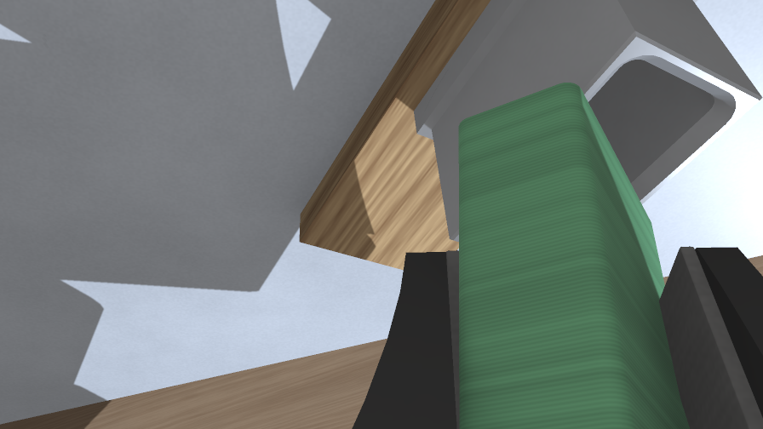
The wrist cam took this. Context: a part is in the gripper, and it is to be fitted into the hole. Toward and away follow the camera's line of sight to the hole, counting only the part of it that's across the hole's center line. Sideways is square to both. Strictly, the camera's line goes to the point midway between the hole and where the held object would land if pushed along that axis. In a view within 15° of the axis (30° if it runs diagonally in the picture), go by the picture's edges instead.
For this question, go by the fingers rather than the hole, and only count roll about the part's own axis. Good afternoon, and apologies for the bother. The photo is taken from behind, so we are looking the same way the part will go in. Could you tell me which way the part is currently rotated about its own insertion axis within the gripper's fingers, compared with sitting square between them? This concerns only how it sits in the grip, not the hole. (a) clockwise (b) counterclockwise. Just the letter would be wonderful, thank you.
b
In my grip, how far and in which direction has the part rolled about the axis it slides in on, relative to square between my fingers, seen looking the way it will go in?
29° counterclockwise
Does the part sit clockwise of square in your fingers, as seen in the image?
No
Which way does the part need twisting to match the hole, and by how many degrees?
Clockwise, 60°
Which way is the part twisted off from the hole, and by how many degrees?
Counterclockwise, 60°
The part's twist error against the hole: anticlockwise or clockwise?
The twist error is anticlockwise.
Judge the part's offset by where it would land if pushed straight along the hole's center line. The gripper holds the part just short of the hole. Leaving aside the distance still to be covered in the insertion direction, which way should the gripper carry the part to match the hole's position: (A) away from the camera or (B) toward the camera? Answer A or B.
A
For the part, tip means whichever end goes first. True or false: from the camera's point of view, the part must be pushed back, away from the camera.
True
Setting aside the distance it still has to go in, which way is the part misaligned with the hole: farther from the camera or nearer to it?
Nearer
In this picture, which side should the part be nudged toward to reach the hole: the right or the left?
It should be nudged toward the right.
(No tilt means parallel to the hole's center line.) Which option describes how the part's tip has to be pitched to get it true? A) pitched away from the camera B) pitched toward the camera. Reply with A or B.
A
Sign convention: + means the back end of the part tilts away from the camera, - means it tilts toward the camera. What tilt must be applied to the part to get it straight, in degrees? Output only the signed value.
-3
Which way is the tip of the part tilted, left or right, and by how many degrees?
Right, 9 degrees
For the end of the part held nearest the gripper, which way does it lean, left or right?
left
